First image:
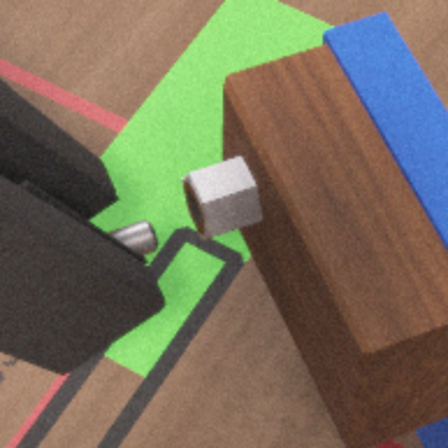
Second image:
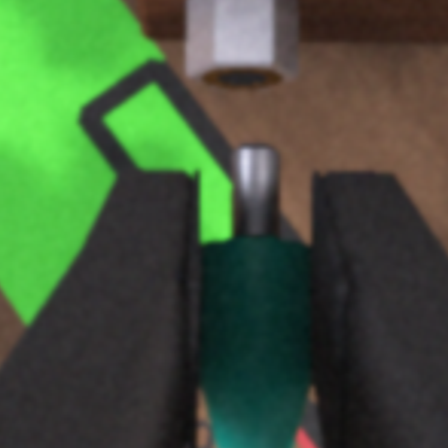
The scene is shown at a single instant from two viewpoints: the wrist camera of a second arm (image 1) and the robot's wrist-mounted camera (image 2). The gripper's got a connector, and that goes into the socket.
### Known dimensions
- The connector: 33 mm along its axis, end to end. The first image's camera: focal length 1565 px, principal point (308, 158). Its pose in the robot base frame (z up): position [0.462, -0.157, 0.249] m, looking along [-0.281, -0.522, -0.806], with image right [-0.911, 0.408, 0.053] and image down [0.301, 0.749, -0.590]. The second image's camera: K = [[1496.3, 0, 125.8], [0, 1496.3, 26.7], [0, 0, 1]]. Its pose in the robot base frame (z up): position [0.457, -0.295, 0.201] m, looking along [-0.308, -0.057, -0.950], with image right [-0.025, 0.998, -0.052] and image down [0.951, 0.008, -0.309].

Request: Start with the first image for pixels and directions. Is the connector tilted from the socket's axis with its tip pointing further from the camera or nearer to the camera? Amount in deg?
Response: Nearer, 2°
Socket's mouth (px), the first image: (194, 208)
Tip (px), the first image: (154, 233)
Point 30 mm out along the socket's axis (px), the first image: (16, 267)
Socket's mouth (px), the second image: (242, 78)
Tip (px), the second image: (255, 146)
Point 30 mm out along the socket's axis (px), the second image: (242, 350)
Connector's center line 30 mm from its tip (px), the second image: (255, 425)
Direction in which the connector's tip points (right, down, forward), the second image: [0.03, -0.96, 0.27]
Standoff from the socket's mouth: 7.5 mm
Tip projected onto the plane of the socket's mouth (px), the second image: (255, 81)
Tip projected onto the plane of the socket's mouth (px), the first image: (197, 219)

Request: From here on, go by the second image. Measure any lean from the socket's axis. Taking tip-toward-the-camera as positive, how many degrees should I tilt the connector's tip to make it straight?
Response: -2 degrees
